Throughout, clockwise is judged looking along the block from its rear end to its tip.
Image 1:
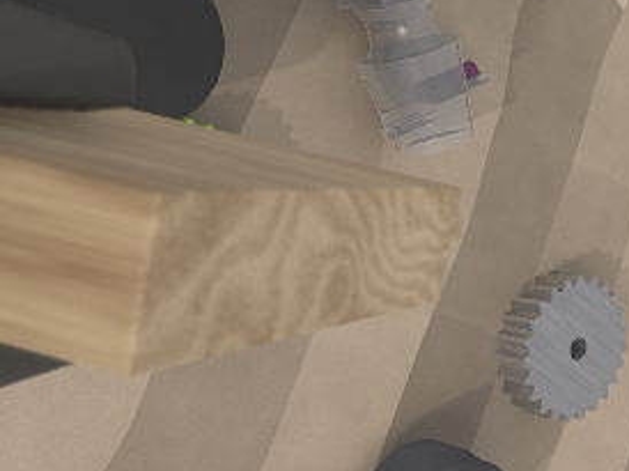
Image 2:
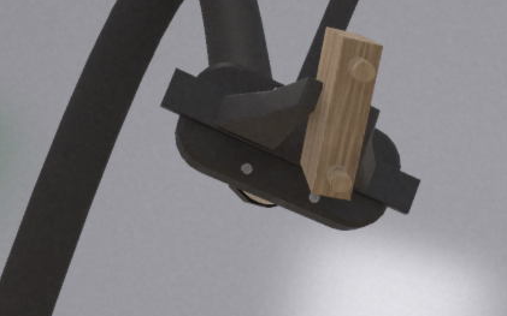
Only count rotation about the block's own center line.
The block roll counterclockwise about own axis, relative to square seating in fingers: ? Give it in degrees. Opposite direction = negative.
-13.3
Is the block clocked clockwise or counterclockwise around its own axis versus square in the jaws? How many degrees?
Clockwise, 13.3°
